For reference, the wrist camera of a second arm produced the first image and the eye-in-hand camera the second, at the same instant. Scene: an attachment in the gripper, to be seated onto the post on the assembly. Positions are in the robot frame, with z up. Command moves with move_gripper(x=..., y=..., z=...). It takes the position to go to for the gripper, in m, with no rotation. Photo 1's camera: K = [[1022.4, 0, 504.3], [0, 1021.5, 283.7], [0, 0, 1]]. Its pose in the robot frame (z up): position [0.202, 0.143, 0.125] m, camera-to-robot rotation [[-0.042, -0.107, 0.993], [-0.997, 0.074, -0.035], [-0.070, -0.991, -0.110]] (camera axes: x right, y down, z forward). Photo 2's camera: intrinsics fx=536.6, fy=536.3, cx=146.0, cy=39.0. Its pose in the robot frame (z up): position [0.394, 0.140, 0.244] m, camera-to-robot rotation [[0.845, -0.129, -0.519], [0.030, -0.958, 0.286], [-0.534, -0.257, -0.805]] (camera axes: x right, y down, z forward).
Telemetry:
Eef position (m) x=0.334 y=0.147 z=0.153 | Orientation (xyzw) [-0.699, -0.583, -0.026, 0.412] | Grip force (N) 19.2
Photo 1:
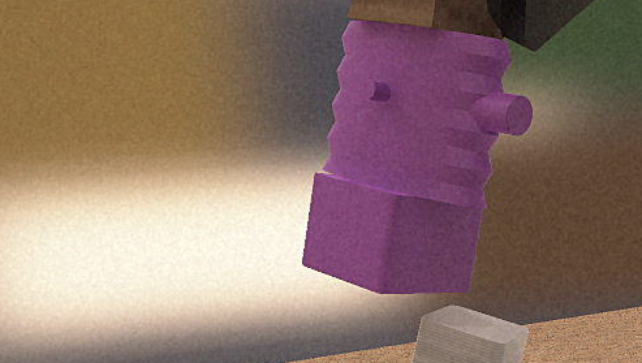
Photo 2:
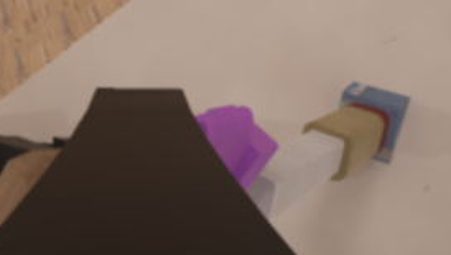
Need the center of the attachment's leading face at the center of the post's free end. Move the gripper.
move_gripper(x=0.334, y=0.135, z=0.146)
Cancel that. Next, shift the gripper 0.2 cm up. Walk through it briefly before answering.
Now at x=0.334 y=0.147 z=0.153
Move by x=0.000 y=0.000 z=0.002
x: 0.334 + 0.000 = 0.334
y: 0.147 + 0.000 = 0.147
z: 0.153 + 0.002 = 0.155
Answer: move_gripper(x=0.334, y=0.147, z=0.155)
